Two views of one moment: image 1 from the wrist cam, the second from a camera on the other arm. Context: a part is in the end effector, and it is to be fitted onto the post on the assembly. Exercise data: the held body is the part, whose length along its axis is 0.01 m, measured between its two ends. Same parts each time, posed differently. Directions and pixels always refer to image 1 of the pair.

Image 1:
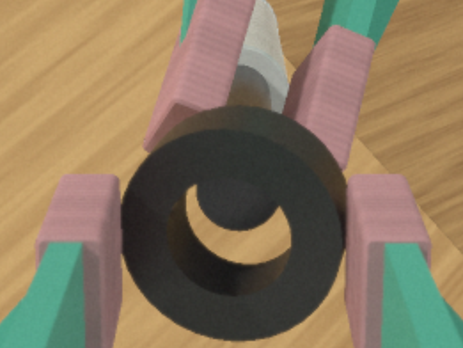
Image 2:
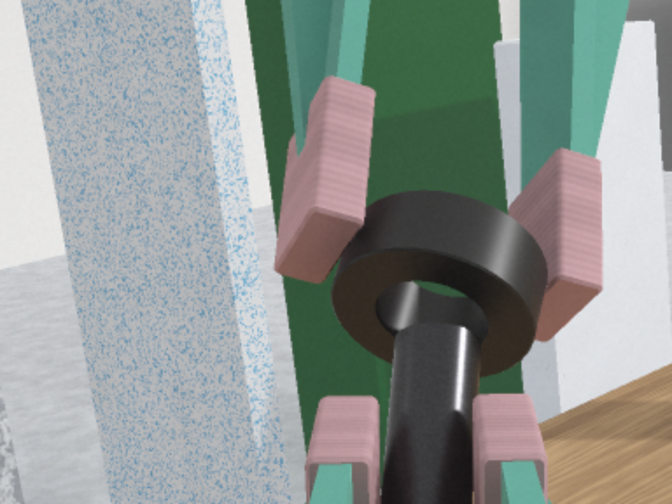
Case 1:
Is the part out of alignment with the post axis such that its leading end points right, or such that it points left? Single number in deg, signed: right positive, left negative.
12
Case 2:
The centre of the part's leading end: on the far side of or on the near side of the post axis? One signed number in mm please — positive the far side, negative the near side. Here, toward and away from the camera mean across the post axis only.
1
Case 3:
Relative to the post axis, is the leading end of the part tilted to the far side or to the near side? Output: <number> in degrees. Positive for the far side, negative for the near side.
-5
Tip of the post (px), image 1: (239, 189)
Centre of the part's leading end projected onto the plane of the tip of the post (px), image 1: (244, 199)

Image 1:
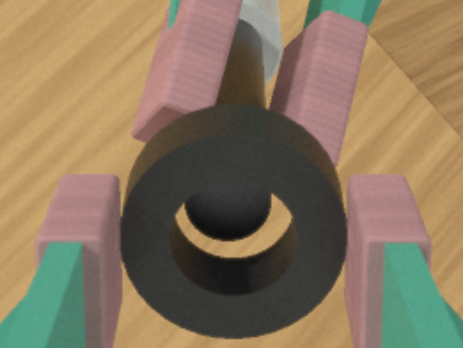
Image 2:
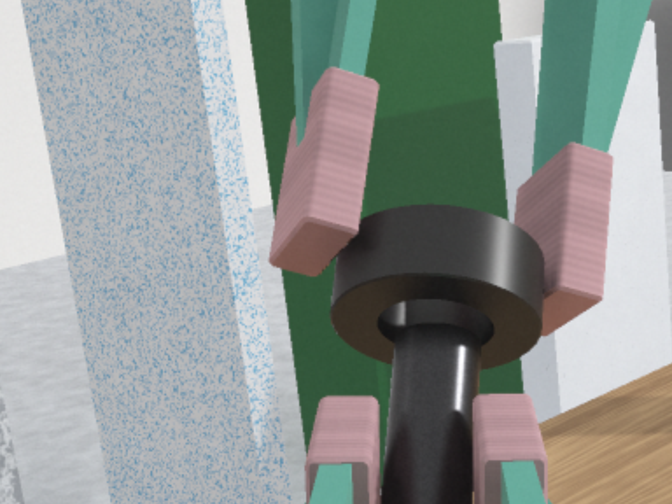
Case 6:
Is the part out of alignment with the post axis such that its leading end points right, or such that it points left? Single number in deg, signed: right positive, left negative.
0
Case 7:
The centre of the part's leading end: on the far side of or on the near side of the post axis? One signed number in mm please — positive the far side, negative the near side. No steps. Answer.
-1
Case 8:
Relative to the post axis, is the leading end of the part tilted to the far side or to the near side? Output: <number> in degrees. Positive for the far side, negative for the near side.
0
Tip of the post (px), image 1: (227, 202)
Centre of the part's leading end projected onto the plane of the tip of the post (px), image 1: (233, 198)

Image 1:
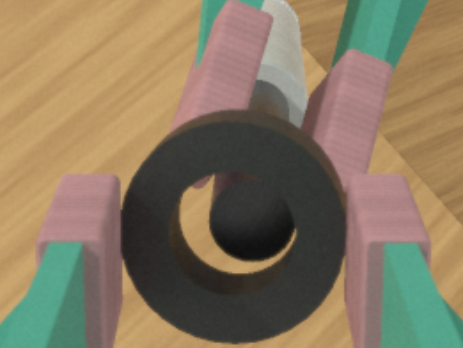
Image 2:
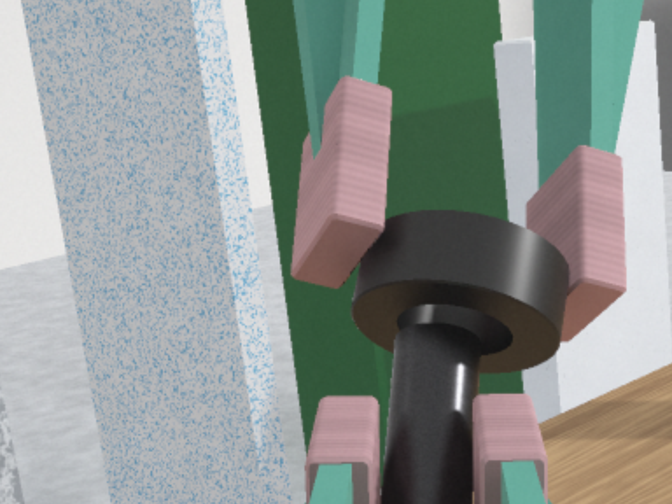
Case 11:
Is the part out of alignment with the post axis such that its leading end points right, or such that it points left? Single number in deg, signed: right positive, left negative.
4
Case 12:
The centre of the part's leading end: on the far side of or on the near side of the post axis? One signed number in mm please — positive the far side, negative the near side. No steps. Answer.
-1
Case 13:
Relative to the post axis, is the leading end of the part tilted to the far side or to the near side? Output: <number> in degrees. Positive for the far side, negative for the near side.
5
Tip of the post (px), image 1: (252, 221)
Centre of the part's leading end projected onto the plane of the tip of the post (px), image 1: (239, 211)

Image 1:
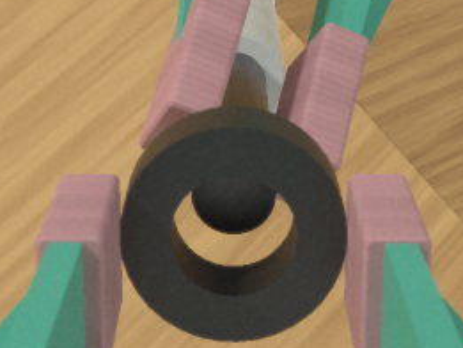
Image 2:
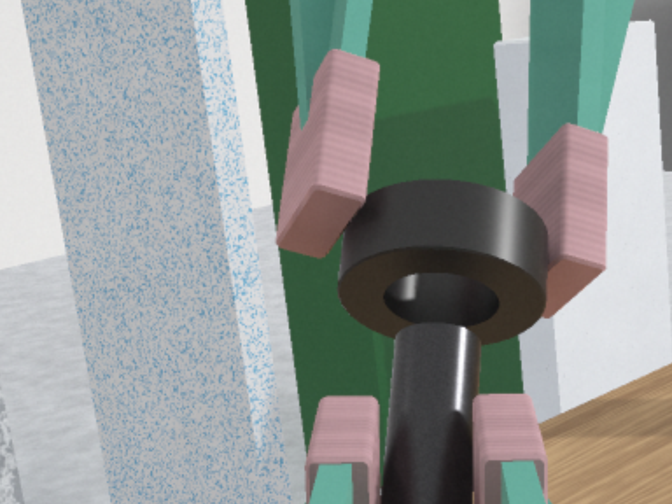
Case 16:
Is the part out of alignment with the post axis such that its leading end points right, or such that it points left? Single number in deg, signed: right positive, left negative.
0
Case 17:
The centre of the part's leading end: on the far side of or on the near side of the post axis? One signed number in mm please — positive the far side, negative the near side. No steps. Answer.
0
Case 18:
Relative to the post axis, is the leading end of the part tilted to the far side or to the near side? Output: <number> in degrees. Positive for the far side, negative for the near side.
0
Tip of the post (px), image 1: (233, 194)
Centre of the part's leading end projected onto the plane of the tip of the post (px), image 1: (233, 194)

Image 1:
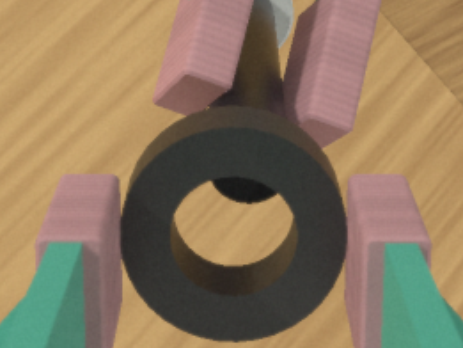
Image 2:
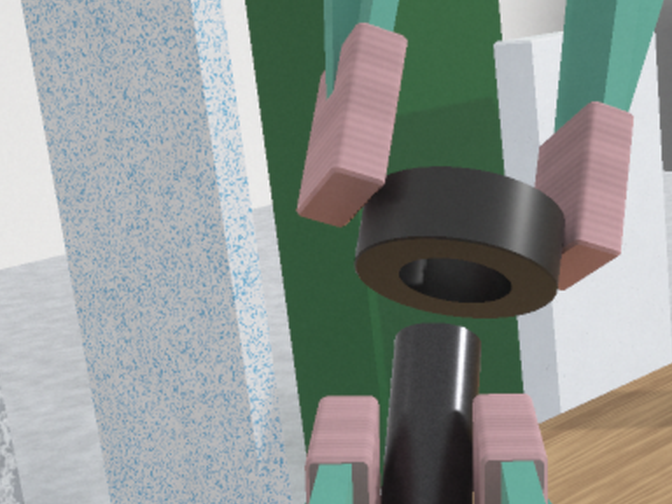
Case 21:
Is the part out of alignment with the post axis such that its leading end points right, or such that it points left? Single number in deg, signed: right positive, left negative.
0
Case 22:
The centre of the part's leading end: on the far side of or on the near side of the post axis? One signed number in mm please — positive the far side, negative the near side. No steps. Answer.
1
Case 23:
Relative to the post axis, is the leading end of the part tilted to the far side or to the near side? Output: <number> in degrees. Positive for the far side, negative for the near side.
8
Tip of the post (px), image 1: (249, 166)
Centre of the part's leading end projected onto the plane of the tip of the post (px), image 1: (232, 174)

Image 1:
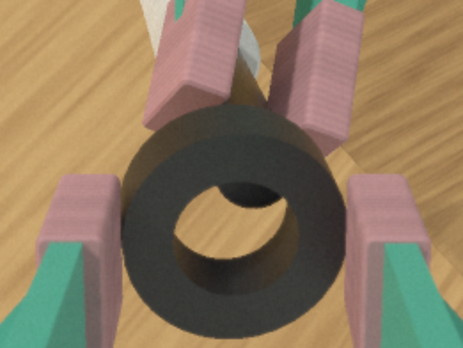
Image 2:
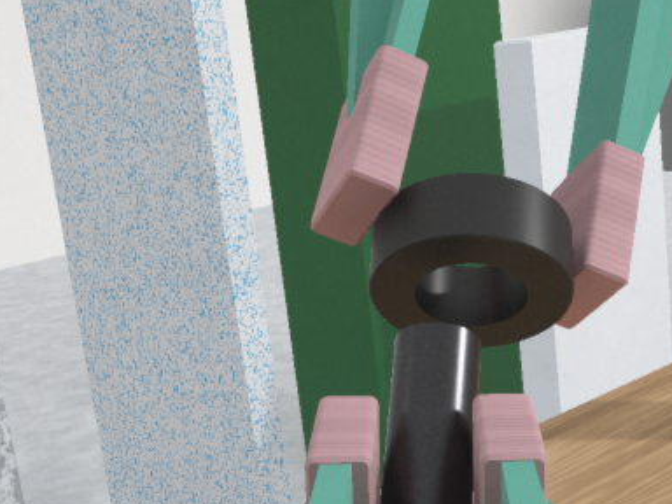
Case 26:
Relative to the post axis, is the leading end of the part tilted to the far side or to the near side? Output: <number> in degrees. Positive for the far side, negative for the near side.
-5
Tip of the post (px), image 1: (255, 169)
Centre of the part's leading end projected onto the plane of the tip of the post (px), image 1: (219, 181)
